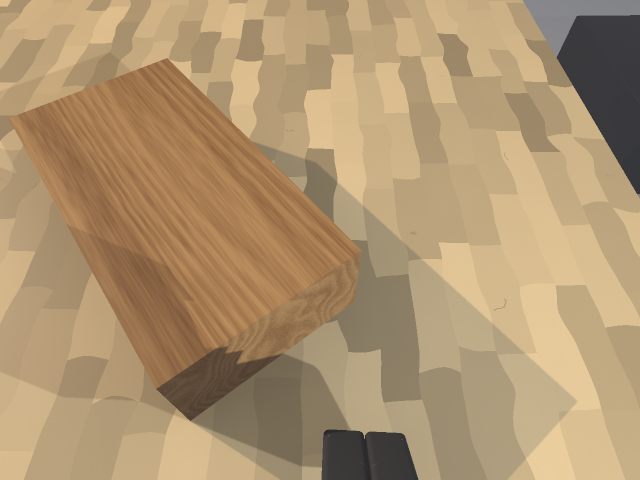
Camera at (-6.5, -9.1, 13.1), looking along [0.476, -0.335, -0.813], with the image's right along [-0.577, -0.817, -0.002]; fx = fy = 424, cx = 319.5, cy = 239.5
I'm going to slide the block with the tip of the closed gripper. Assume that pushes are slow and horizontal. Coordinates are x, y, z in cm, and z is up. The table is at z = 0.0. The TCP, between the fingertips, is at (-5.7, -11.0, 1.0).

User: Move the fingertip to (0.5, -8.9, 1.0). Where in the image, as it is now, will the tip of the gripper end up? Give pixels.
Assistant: (185, 321)

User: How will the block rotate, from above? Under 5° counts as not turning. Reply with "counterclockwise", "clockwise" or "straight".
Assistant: clockwise

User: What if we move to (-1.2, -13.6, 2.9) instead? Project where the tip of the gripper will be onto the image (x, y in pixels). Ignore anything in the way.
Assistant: (341, 251)

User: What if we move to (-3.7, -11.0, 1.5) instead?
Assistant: (317, 391)
